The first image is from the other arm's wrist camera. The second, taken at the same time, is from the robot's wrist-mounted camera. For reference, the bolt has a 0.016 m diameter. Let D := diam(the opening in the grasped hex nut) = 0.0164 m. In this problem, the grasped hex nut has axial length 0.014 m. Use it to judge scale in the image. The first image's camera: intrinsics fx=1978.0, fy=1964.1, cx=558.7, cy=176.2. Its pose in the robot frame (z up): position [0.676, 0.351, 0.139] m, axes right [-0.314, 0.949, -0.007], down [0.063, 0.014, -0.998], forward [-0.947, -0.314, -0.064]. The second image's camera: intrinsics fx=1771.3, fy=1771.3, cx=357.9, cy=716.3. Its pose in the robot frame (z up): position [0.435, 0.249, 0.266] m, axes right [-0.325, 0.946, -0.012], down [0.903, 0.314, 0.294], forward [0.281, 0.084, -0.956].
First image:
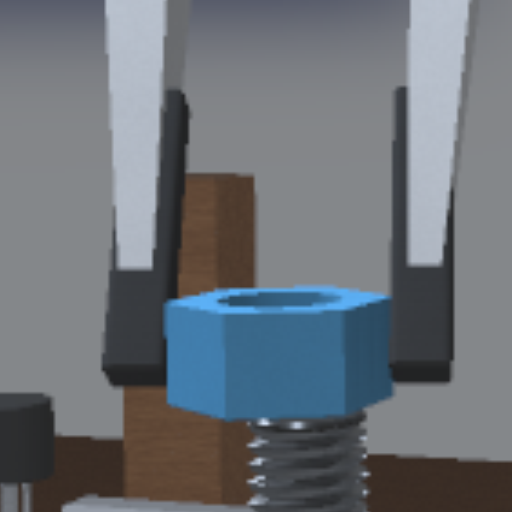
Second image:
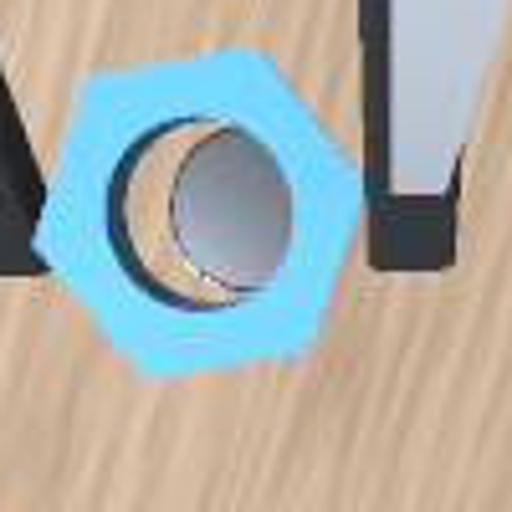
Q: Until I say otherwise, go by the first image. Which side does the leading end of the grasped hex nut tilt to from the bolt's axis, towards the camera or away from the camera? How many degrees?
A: 0 degrees
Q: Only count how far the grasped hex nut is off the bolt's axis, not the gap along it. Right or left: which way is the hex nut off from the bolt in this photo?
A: It's off to the left.
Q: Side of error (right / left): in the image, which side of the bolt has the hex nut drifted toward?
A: Left
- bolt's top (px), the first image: (307, 412)
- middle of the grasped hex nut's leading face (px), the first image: (281, 401)
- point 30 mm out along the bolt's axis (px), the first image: (304, 186)
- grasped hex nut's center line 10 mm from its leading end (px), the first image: (280, 326)
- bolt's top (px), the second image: (250, 209)
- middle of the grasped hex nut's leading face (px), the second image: (213, 212)
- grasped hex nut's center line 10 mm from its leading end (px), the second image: (202, 214)
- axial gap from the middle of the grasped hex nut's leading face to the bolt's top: 1.6 mm
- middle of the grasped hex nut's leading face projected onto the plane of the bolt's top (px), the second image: (214, 211)
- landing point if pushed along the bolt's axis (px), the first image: (281, 413)
